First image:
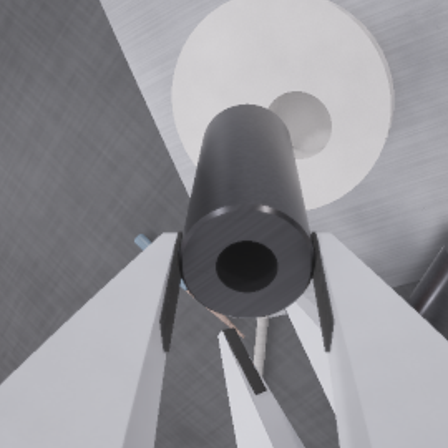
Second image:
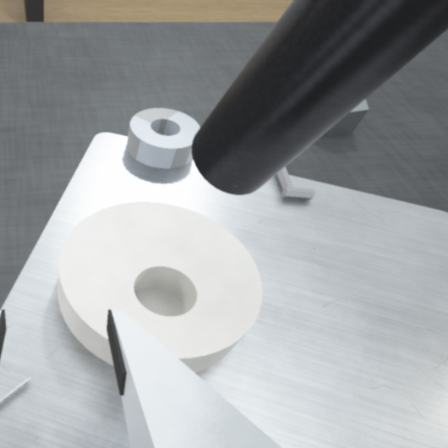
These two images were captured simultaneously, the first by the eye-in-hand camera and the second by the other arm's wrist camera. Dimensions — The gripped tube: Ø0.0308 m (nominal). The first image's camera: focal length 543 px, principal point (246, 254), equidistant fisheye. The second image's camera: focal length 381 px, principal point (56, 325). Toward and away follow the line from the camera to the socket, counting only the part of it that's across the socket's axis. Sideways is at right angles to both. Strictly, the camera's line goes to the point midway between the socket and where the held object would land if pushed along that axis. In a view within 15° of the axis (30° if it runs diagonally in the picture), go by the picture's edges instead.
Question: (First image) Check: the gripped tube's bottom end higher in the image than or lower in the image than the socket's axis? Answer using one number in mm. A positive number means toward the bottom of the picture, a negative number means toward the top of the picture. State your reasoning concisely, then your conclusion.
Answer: Tip at (246, 146), socket at (297, 125)
Gap along the axis ≈ 73.5 mm
Pushed straight in, it lands at (298, 112)
Its miss has a component of 13.4 px toward the top of the picture
Scale that way ≈ 2.07 px/mm
Offset = 13.4 / 2.07 = 6.5 mm
=> -6.5
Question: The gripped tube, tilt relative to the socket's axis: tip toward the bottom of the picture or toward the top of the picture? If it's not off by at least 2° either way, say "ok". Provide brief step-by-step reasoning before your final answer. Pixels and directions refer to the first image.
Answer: Tip at (246, 146)
50 mm back along its center line: (246, 214)
If it were straight, that would be at (185, 189)
The difference has a component of 22.0 px toward the bottom of the picture
At about 3.58 px/mm, that's 22.0 / 3.58 = 6.1 mm
Its rear end leans asin(6.1 / 50) = 7° that way, so its tip points toward the top of the picture
=> Up
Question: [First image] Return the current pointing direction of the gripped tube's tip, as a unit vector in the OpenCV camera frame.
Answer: [0.00, -0.53, 0.85]
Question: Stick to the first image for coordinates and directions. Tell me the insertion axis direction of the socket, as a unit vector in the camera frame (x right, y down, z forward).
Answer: [0.33, -0.40, 0.86]
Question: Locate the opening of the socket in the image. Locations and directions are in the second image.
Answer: (165, 290)
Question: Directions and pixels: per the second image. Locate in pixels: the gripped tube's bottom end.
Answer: (230, 157)
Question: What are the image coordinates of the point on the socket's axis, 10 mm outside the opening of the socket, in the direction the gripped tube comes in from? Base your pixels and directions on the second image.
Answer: (170, 278)
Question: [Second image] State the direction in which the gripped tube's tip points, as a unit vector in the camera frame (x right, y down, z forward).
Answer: [-0.17, 0.23, 0.96]
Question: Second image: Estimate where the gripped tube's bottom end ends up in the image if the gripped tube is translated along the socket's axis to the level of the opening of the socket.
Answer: (172, 283)
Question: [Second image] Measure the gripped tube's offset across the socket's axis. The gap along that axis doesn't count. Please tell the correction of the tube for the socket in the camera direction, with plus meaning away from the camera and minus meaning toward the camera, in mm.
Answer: -6.2 mm
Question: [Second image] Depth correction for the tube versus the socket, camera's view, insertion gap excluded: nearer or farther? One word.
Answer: nearer
